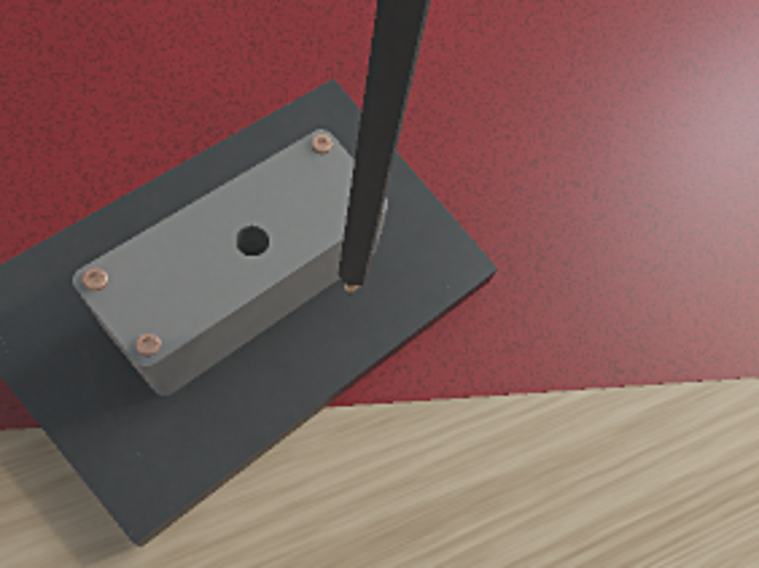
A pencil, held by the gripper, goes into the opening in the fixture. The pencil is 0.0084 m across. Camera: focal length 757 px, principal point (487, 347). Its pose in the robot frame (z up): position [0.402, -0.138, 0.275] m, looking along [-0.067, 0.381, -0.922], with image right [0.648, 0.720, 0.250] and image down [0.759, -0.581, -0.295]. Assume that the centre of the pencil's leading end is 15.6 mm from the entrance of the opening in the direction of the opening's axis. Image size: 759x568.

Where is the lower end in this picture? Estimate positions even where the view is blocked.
(349, 293)
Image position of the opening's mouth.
(251, 241)
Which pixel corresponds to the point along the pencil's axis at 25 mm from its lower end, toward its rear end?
(356, 255)
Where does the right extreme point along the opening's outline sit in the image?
(268, 242)
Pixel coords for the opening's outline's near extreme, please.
(250, 255)
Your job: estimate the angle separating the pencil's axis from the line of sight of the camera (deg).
23.6
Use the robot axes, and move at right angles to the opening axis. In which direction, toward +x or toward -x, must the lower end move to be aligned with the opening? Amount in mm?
35 mm -x
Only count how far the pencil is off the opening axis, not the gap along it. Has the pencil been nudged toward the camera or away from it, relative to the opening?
Toward it
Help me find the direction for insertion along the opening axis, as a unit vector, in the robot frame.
[0.00, 0.00, -1.00]
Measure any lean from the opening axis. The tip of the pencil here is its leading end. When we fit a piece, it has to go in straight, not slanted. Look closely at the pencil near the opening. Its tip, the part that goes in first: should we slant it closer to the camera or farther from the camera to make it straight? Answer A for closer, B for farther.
B
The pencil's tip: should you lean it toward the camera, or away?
away
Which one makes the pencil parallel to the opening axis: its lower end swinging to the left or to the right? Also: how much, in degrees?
0.5 deg left
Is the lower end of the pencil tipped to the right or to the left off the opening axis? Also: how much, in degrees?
0.5 deg right
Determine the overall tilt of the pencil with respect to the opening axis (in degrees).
2.1
